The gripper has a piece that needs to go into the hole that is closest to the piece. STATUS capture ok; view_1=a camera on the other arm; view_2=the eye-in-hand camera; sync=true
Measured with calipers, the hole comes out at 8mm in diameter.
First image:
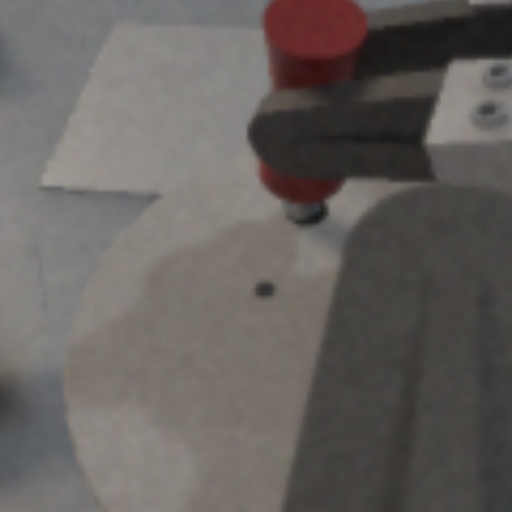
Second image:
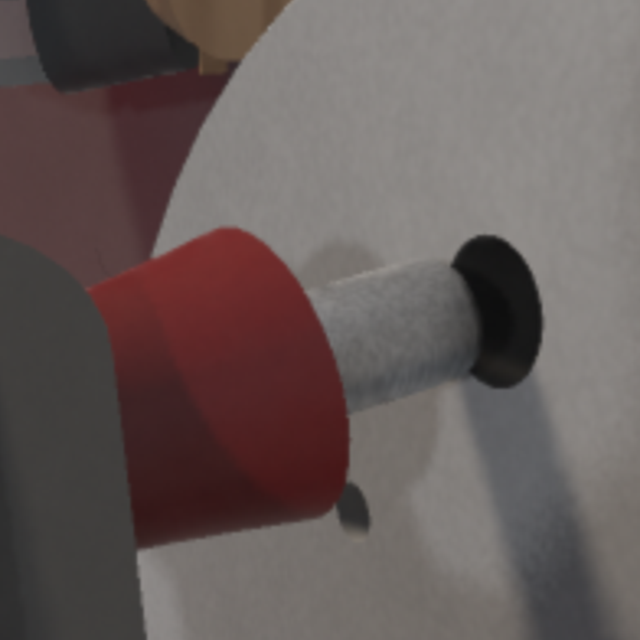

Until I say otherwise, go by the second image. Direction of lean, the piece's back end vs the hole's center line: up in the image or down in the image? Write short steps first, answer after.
Tip at (445, 315)
10 mm back along its center line: (283, 366)
If it were straight, that would be at (278, 337)
The difference has a component of 29.3 px down in the image
At about 18.83 px/mm, that's 29.3 / 18.83 = 1.6 mm
Its back end leans asin(1.6 / 10) = 9° that way, so its tip points up in the image
=> Down
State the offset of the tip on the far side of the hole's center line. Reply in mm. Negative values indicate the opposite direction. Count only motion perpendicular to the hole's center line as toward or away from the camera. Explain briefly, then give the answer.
The second image: tip at (445, 315), hole at (491, 311)
The first image: tip at (299, 206), hole at (306, 210)
Let g be the gap along the axis, d the offset away from the second image's camera, and s the offset downward in the second image
s ≈ -0.1 mm
In the second image it looks 2.3 mm out along the axis: 0.82 g + 0.57 d = 2.3
In the first image it looks 0.7 mm out along the axis: 0.7 g - 0.4 d - 0.6 s = 0.7
Solving: g = 1.8 mm, d = 1.5 mm
=> +1.5
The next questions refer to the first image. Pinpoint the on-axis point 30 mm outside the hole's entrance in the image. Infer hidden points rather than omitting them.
(301, 87)
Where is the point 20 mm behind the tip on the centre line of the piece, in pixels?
(305, 137)
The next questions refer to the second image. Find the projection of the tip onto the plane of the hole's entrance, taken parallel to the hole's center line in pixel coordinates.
(474, 311)
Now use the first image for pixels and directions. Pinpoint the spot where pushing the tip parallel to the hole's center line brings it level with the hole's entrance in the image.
(300, 213)
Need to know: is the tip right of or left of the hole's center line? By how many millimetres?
1.3 mm left
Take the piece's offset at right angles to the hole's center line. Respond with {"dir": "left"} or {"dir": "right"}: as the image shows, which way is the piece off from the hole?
{"dir": "left"}
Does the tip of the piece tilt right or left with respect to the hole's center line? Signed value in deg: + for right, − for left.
-4
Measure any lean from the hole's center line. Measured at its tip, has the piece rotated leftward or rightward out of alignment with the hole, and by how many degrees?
Leftward, 4°
